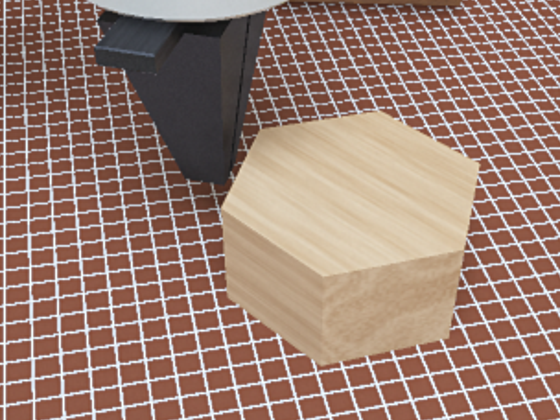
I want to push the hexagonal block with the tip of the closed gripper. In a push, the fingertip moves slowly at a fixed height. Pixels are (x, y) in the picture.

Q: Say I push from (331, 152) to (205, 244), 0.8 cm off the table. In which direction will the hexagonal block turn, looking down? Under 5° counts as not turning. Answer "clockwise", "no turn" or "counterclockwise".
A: counterclockwise
